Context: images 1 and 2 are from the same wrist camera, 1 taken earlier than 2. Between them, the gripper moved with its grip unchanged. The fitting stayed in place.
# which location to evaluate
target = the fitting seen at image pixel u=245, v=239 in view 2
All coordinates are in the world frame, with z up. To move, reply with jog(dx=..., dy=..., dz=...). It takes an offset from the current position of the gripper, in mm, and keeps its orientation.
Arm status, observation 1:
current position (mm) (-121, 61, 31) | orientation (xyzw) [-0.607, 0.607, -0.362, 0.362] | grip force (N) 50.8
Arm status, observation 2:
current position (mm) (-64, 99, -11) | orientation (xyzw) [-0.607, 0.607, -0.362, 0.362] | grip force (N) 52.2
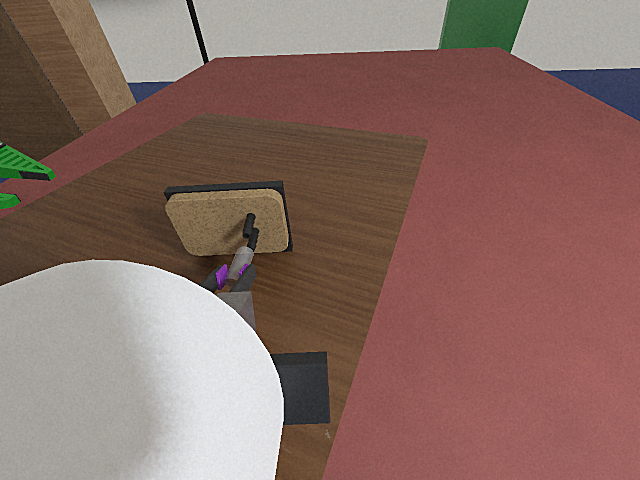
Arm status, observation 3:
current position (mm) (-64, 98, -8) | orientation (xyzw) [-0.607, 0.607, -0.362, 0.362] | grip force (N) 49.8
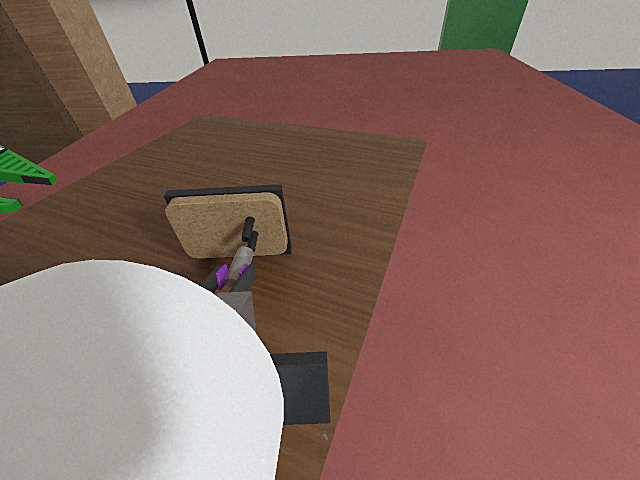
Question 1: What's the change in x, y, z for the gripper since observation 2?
(0, -1, 3)
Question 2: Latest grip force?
49.8 N
